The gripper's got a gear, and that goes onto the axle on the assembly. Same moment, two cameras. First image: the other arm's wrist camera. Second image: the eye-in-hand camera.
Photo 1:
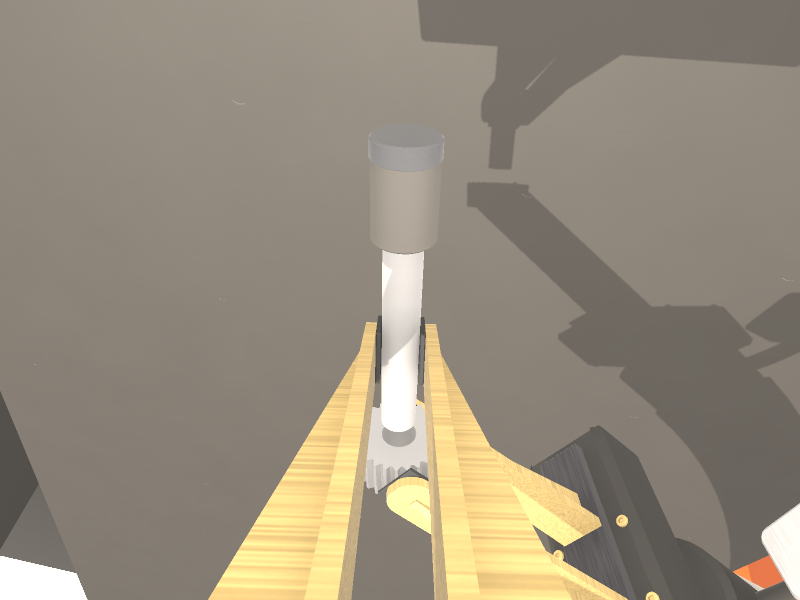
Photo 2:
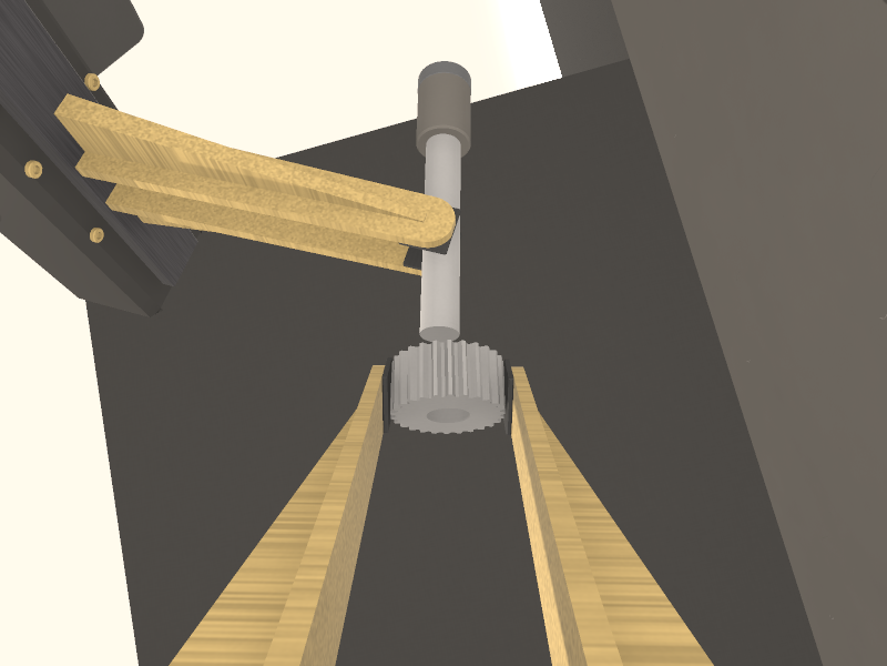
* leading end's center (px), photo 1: (399, 433)
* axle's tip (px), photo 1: (398, 419)
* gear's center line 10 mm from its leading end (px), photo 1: (399, 453)
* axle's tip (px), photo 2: (439, 334)
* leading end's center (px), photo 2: (447, 364)
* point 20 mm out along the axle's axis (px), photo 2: (438, 405)
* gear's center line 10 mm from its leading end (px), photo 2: (448, 399)
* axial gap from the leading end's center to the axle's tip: 8.8 mm
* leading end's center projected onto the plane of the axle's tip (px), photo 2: (447, 334)
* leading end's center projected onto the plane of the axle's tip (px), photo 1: (399, 414)

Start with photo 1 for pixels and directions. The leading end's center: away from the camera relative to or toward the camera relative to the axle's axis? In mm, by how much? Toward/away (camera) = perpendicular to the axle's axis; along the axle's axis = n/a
2.2 mm away

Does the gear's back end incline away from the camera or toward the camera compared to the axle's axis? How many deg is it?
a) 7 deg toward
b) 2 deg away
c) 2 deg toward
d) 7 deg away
b

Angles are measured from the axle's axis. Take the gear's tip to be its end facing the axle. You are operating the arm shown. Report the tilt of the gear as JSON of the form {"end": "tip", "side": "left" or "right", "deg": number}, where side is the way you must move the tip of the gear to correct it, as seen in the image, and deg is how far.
{"end": "tip", "side": "right", "deg": 2}

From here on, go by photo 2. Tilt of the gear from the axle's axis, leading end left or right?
left

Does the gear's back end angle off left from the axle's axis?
no
